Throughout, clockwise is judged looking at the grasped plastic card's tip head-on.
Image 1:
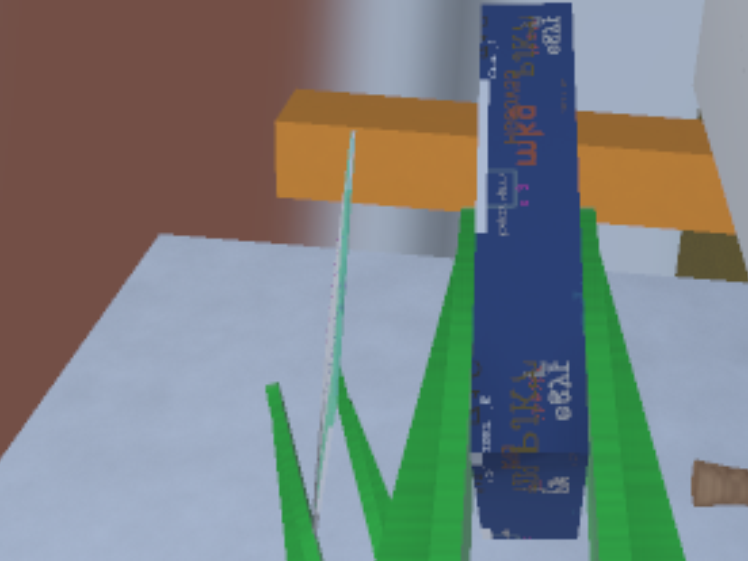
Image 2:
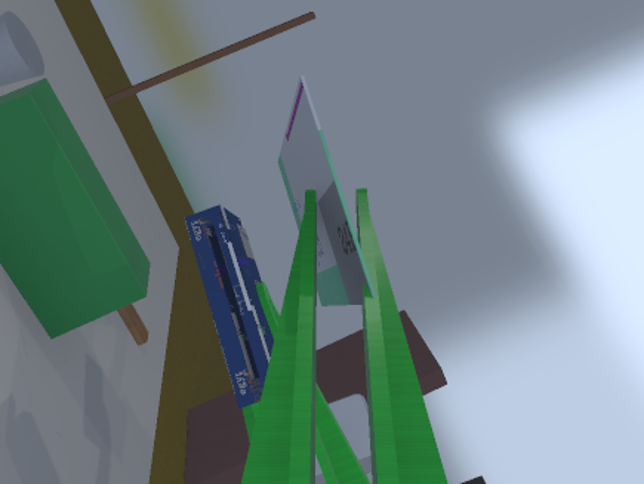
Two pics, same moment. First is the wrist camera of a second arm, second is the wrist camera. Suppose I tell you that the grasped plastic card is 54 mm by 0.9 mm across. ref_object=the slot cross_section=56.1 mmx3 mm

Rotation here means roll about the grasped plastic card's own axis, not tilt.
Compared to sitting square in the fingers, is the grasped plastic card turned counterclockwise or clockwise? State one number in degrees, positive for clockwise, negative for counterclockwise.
17
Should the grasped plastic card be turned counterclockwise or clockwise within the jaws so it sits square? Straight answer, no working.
Counterclockwise
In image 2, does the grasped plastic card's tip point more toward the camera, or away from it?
Away
